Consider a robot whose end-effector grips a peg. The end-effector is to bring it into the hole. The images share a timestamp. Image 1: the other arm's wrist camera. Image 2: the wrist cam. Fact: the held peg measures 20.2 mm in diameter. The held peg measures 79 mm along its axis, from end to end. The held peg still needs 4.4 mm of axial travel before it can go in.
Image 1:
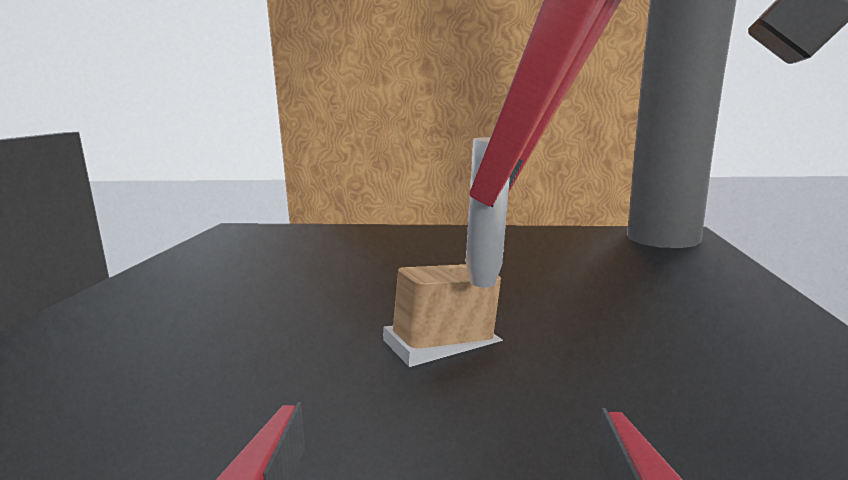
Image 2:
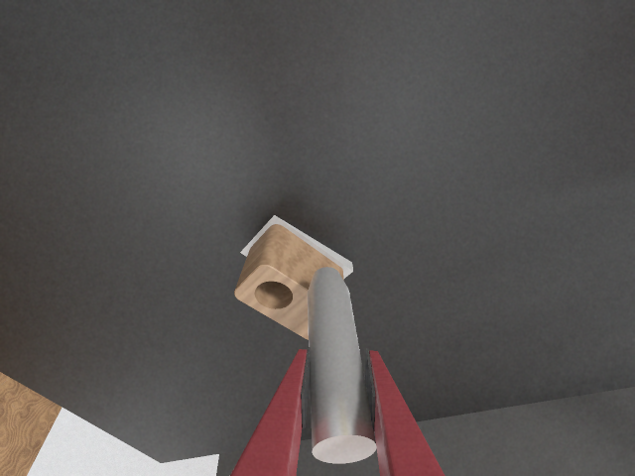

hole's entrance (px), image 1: (466, 272)
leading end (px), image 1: (482, 282)
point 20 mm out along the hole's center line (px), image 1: (469, 241)
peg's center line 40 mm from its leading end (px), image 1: (487, 213)
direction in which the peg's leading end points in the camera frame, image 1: [-0.03, 0.96, 0.29]
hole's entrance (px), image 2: (273, 295)
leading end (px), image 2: (326, 277)
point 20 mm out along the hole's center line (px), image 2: (267, 323)
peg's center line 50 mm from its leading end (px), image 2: (335, 365)
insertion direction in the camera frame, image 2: [0.05, -0.57, 0.82]
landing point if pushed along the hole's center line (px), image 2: (326, 271)
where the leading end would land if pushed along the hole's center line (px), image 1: (481, 290)

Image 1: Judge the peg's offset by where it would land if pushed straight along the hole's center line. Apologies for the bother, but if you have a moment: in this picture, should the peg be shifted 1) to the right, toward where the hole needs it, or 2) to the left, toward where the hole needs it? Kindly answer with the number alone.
2

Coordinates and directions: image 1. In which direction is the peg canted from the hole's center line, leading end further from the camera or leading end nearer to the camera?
further

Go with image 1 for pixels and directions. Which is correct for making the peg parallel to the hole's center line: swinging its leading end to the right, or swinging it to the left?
left

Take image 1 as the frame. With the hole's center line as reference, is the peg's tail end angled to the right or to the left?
left

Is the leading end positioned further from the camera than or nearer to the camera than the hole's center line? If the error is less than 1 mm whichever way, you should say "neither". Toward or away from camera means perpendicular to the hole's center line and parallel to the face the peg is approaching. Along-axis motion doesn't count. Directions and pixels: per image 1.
nearer
